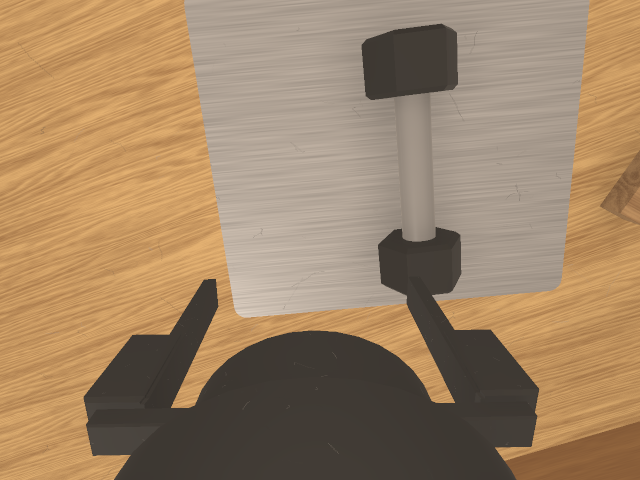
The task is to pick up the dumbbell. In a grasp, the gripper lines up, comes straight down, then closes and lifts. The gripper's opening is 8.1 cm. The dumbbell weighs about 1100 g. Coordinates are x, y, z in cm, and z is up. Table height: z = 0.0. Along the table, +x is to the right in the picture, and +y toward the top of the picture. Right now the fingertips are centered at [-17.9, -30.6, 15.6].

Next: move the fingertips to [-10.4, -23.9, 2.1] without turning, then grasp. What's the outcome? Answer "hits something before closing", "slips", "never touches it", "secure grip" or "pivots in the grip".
pivots in the grip

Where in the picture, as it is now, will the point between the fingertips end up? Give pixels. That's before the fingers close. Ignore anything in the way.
[417, 120]

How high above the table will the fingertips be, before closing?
2.1 cm

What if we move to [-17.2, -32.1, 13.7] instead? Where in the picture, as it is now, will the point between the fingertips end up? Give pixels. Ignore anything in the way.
[325, 303]

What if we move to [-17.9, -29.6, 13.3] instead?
[312, 250]
